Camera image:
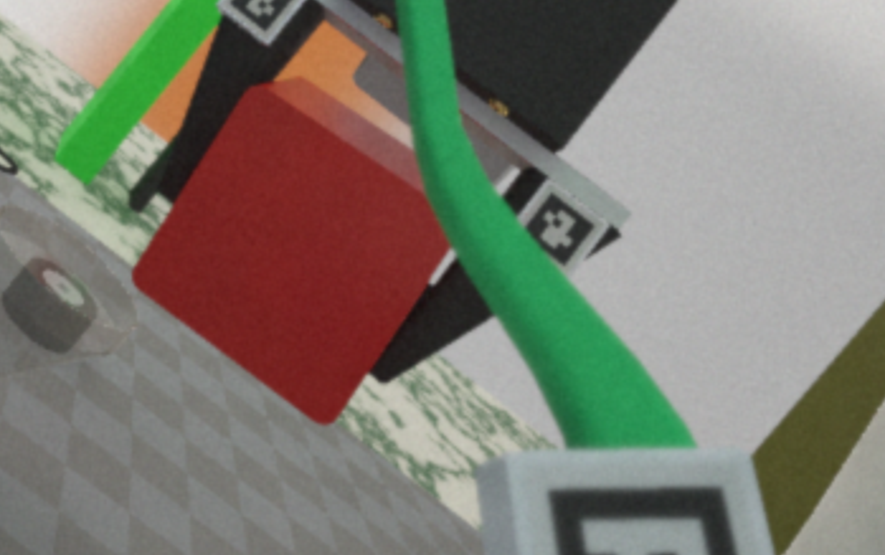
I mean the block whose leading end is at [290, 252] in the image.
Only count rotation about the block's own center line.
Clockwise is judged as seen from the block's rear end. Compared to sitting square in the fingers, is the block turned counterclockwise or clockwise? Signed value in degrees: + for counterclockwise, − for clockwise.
-5
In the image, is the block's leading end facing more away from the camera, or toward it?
toward
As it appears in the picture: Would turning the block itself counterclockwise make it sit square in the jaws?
no
